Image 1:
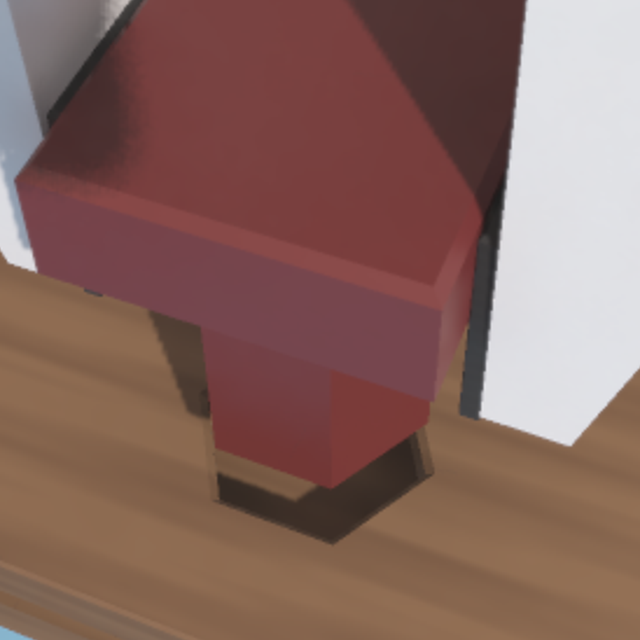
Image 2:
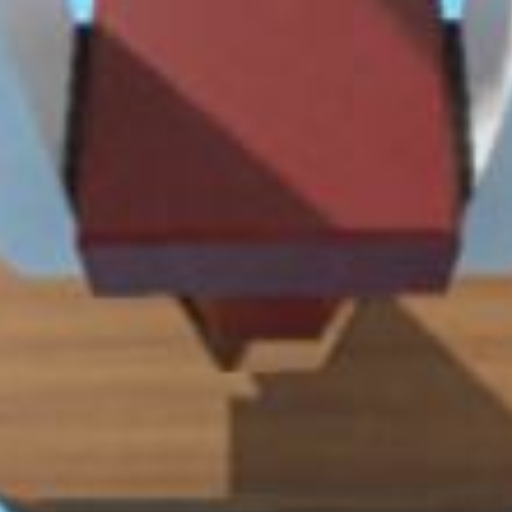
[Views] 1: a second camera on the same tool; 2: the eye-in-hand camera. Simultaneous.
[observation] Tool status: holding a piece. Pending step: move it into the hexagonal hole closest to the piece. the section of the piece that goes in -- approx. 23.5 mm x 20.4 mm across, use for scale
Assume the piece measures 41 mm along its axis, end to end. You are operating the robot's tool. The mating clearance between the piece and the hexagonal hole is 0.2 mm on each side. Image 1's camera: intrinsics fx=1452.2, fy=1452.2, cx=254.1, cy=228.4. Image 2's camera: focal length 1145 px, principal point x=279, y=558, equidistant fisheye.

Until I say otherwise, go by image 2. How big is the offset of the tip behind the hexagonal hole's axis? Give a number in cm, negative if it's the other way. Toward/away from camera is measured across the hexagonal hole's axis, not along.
0.0
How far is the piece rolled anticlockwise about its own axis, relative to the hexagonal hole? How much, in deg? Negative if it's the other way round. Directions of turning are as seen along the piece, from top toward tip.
0
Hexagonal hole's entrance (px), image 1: x=314, y=431
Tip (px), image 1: x=313, y=384
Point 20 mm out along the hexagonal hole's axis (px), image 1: x=311, y=312
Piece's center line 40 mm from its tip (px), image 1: x=306, y=85
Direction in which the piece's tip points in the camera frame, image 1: [0.04, 0.65, 0.76]
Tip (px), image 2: x=269, y=264
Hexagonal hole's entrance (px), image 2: x=270, y=293
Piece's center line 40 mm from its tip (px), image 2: x=268, y=79
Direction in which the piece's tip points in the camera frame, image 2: [-0.01, 0.18, 0.98]
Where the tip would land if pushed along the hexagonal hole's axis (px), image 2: x=269, y=292
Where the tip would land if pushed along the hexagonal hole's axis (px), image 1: x=314, y=433
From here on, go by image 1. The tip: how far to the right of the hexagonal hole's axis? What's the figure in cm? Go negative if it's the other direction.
0.0
